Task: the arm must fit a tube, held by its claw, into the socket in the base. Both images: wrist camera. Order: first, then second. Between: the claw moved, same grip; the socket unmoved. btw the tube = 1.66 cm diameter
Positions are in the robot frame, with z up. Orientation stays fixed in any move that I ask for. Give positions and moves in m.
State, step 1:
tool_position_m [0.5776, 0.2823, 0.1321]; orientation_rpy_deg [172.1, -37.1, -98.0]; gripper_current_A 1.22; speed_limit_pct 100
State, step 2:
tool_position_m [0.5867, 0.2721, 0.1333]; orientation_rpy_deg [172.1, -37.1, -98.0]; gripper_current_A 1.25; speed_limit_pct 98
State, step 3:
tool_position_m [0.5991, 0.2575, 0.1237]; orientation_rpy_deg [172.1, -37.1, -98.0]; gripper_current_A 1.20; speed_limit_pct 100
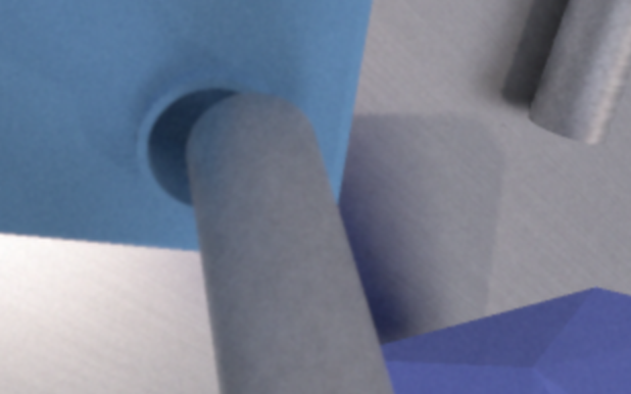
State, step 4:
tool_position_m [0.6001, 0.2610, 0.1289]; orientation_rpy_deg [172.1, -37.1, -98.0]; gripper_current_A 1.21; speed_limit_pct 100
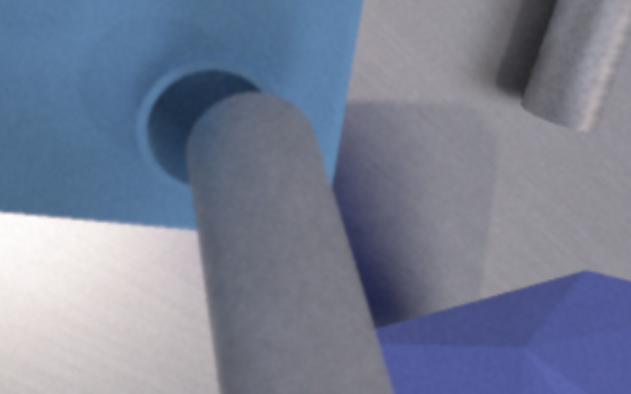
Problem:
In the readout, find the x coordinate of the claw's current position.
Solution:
0.6001 m
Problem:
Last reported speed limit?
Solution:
100%
